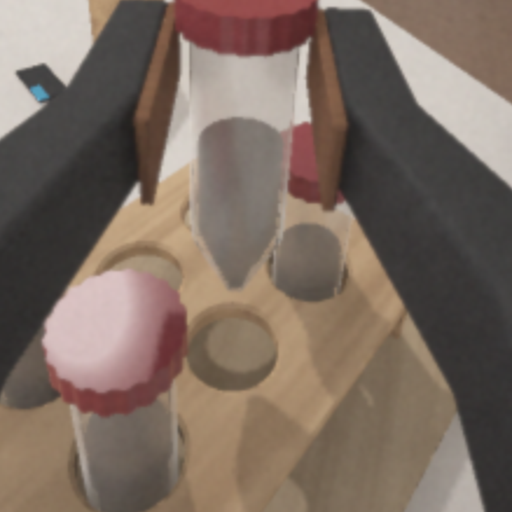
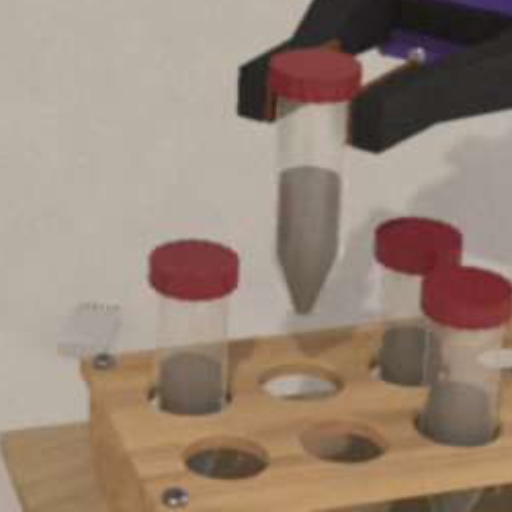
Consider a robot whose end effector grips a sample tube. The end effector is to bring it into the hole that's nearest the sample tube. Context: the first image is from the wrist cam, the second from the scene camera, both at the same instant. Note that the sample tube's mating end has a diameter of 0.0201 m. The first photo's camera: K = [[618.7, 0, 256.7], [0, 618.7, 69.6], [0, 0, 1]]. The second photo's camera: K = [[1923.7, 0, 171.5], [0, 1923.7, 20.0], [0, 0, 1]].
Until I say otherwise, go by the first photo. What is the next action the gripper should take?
It's lined up and straight, so push it straight in.
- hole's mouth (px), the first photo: (232, 344)
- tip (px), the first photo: (235, 283)
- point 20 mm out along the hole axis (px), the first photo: (234, 290)
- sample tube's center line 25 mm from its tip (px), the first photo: (238, 203)
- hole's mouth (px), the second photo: (301, 379)
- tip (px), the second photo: (303, 313)
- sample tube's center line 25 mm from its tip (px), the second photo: (307, 232)
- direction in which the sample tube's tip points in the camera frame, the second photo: [-0.03, 0.95, 0.32]
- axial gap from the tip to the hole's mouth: 21 mm
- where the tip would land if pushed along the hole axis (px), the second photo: (299, 380)
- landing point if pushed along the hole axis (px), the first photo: (232, 341)
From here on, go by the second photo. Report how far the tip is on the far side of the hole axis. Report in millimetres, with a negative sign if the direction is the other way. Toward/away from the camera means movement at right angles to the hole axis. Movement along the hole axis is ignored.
-1
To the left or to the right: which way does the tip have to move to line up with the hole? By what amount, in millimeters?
1 mm right
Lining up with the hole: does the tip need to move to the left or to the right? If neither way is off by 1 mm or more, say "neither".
neither
